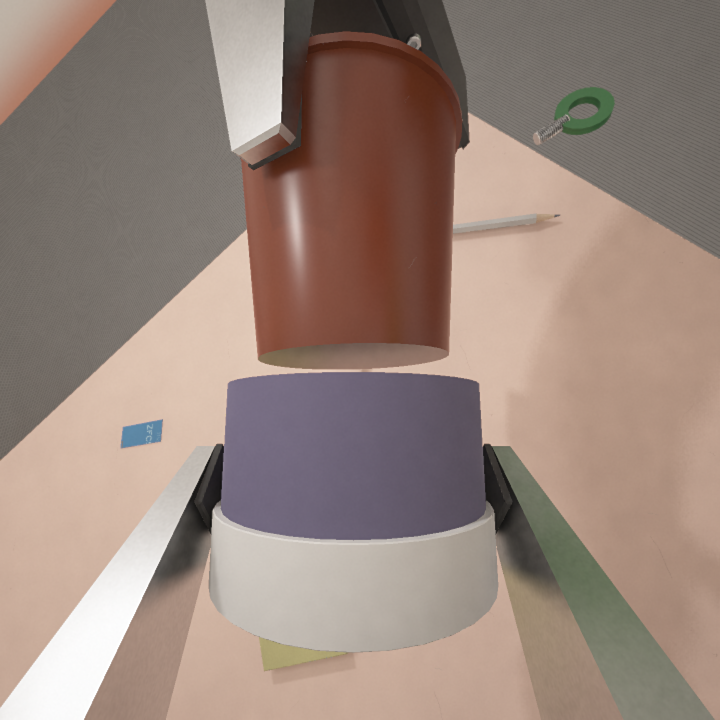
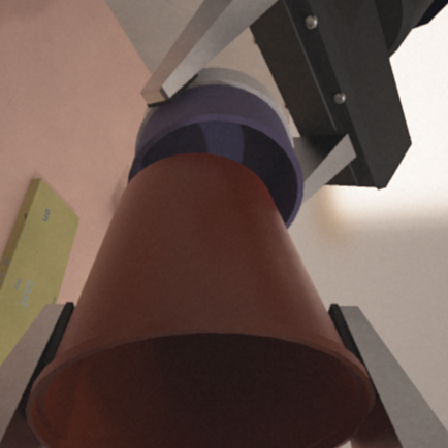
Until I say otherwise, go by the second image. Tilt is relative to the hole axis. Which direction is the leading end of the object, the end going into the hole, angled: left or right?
left

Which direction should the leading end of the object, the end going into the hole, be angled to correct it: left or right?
right

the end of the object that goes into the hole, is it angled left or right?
left

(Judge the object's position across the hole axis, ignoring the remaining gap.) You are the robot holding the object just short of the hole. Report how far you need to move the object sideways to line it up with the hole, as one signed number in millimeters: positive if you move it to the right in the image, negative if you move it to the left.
+6.1 mm

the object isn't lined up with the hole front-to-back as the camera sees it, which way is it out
back, away from the camera
